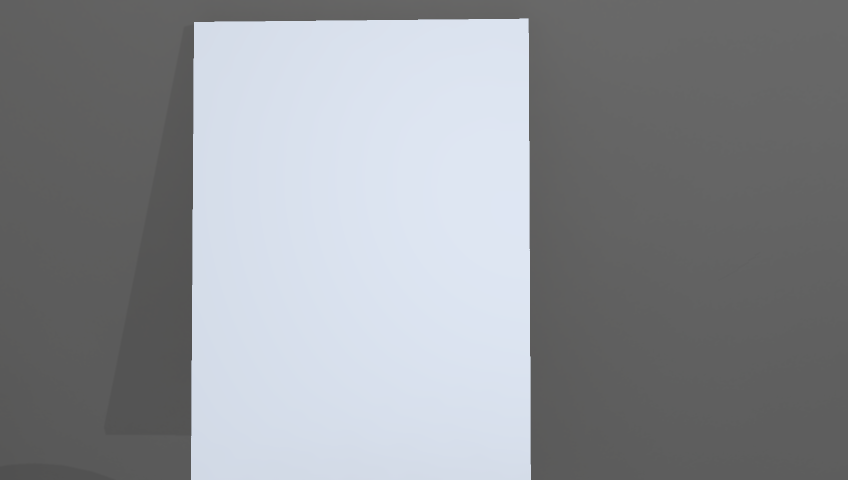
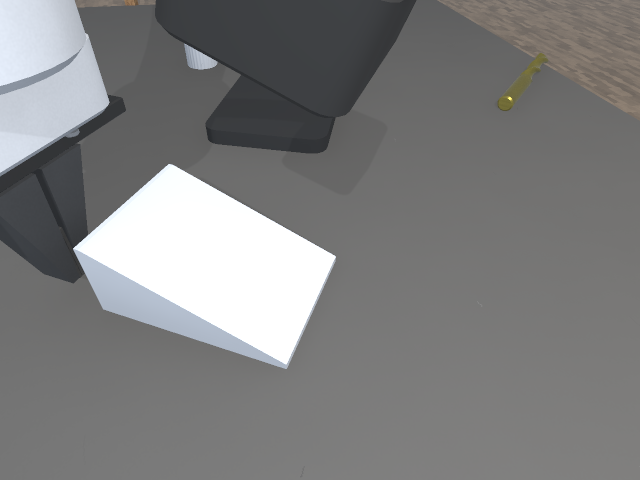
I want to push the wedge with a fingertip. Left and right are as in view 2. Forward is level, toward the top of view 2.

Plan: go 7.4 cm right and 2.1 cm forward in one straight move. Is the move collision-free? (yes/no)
no
